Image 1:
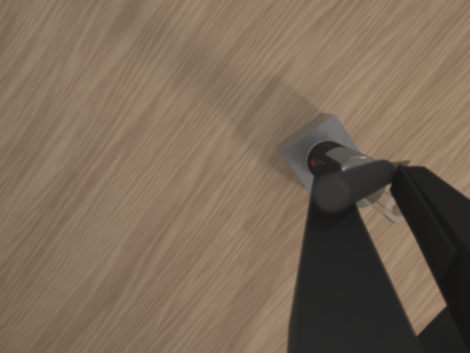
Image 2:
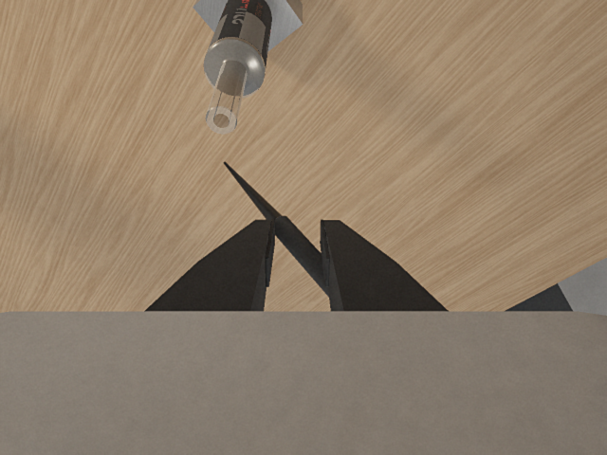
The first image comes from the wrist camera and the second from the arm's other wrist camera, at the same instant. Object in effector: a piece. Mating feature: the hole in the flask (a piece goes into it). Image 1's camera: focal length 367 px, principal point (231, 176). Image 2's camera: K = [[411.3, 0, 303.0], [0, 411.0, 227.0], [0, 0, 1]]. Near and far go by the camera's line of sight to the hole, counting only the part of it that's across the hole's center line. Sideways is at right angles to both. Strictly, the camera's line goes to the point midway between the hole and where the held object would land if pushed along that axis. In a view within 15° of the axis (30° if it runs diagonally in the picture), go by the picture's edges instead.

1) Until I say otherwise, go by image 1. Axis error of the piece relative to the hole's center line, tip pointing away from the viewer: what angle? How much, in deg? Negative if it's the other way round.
33.2
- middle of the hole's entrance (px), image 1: (399, 209)
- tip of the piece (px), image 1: (408, 161)
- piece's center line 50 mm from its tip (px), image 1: (381, 173)
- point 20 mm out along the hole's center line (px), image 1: (421, 223)
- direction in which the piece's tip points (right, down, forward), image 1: [0.57, -0.11, 0.81]
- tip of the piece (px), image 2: (224, 162)
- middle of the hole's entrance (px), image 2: (221, 120)
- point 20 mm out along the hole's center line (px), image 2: (214, 146)
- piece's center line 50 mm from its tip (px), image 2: (281, 226)
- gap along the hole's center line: 0.5 mm
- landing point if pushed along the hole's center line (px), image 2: (224, 162)
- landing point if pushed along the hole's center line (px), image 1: (408, 161)

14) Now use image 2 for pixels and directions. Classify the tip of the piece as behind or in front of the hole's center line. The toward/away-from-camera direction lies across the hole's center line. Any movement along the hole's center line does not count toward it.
behind
